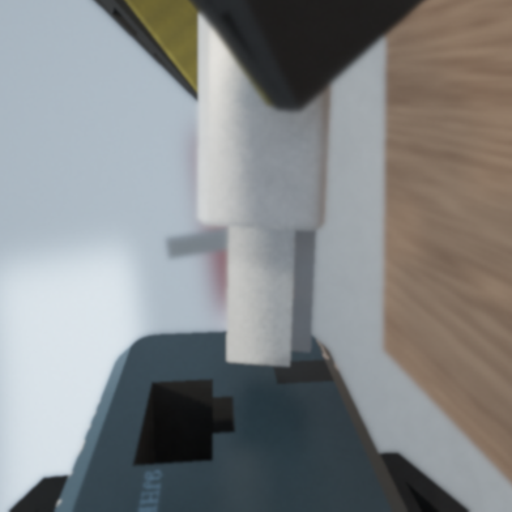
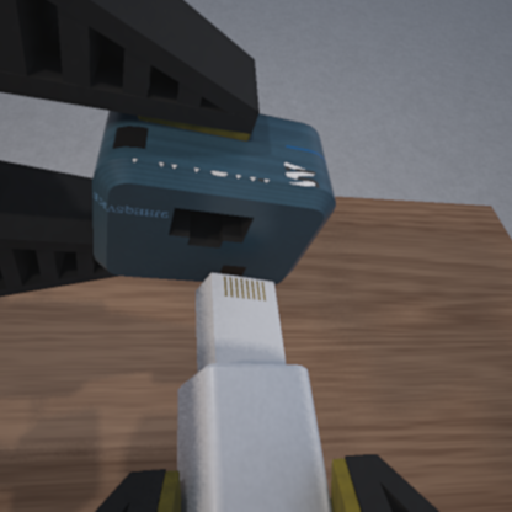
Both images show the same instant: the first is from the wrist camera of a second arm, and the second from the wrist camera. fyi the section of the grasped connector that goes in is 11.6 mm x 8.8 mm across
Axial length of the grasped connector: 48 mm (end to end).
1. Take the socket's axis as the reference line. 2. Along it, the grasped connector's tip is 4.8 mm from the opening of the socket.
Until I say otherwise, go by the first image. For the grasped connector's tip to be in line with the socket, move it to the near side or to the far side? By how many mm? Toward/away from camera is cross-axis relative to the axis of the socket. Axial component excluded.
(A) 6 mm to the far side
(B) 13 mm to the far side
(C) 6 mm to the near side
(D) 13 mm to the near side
C

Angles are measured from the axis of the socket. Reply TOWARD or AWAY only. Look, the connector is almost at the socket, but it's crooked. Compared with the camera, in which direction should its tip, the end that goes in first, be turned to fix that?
AWAY

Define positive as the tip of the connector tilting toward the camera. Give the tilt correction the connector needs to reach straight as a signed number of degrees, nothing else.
-3

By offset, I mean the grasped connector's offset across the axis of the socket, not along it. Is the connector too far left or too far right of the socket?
right

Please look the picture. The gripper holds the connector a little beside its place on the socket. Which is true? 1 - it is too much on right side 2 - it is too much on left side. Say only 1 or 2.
1

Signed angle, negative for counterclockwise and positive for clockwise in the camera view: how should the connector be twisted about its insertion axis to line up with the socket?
-12°

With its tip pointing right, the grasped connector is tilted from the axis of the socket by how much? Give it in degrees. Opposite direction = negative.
-1

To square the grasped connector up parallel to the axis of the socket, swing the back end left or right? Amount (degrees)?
1° left
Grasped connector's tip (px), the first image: [263, 339]
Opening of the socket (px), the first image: [178, 416]
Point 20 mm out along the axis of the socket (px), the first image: [171, 229]
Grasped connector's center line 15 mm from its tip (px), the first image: [266, 213]
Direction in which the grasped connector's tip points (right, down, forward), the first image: [-0.02, 0.99, 0.15]
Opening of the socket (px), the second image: [210, 226]
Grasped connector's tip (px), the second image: [234, 285]
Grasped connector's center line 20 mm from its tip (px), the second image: [245, 412]
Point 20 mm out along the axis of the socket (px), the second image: [211, 354]
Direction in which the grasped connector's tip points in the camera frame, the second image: [-0.14, -0.81, 0.57]
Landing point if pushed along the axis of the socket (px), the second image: [233, 261]
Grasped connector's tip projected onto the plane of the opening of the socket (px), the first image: [262, 376]
